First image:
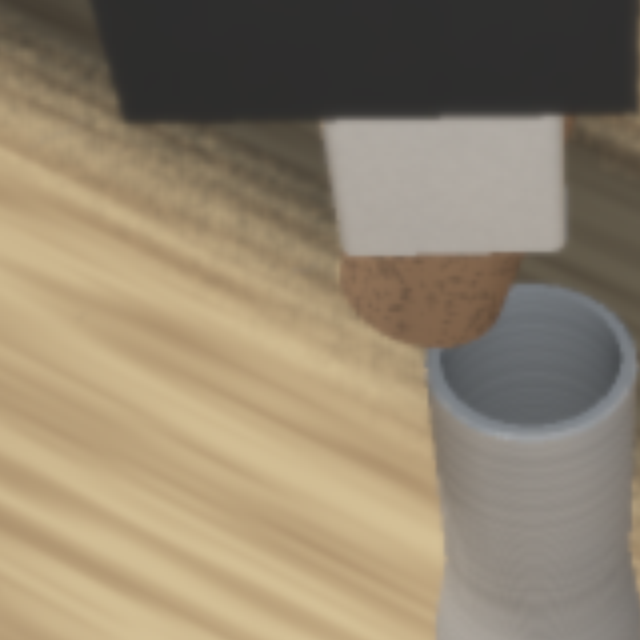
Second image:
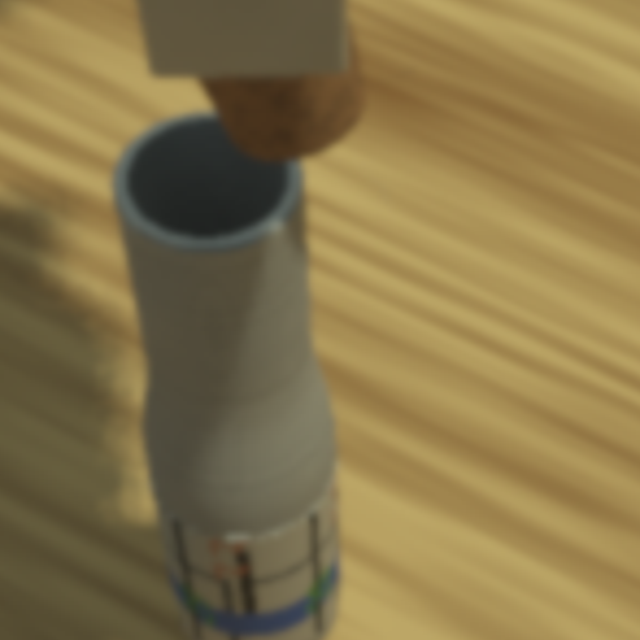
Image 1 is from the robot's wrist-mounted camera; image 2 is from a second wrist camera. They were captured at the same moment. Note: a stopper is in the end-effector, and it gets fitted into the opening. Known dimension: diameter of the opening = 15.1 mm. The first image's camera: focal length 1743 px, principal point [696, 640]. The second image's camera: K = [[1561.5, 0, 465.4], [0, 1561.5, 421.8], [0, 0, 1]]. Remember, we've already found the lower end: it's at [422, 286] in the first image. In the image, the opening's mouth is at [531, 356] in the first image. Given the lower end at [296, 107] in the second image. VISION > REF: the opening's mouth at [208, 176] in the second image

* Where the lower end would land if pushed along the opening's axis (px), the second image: [299, 173]
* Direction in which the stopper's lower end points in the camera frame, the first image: [-0.29, 0.54, 0.79]
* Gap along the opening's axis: 8.5 mm
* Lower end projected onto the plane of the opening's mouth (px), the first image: [430, 360]

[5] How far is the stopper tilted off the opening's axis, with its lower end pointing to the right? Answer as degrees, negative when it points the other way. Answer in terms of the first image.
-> -14

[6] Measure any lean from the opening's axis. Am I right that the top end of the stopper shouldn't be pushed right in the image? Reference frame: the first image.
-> Yes
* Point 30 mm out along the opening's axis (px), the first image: [520, 58]

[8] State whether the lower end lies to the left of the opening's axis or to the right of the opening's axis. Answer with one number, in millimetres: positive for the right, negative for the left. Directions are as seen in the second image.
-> 8.4

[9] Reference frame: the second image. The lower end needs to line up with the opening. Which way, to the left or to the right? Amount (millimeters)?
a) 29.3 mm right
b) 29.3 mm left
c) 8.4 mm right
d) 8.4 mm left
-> d
